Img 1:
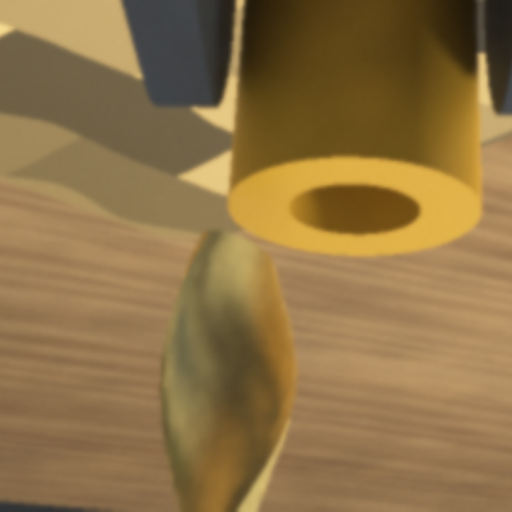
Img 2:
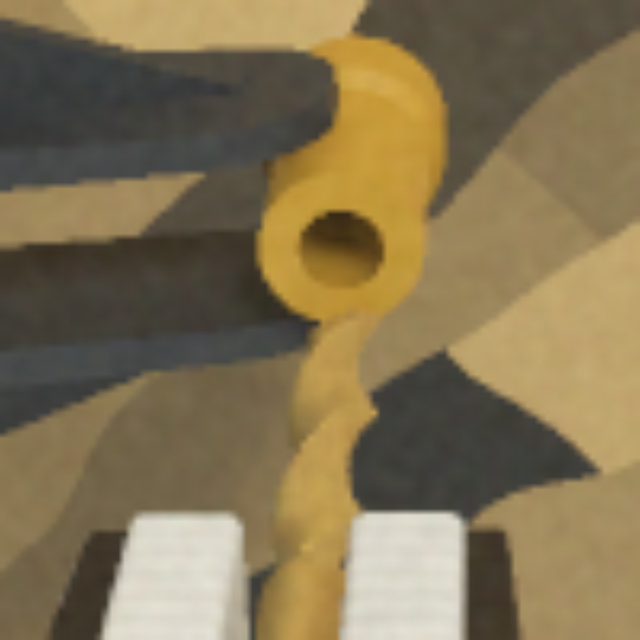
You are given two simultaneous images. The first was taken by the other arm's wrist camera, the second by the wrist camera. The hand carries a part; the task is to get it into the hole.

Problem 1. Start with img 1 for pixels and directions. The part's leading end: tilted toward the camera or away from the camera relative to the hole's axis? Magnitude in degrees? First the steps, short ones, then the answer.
If it were straight, the part would be seen about 70° from end-on
It's seen about 70° from end-on
Its tail end leans 70 - 70 = 0°
Answer: 0 degrees
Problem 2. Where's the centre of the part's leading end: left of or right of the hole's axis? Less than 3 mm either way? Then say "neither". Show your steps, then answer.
Leading end at [237, 253], hole at [354, 210]
Gap along the axis ≈ 2.9 mm
Pushed straight in, it lands at [241, 203]
Its miss has a component of 113.5 px left
Scale that way ≈ 17.79 px/mm
Offset = 113.5 / 17.79 = 6.4 mm
Answer: Left
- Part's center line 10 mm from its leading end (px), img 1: [224, 440]
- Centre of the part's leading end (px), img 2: [342, 331]
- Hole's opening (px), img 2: [341, 250]
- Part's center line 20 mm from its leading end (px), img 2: [329, 440]
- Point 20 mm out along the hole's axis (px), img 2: [328, 352]
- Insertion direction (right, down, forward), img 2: [-0.01, -0.45, 0.89]
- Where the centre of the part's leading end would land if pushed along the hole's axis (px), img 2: [344, 316]
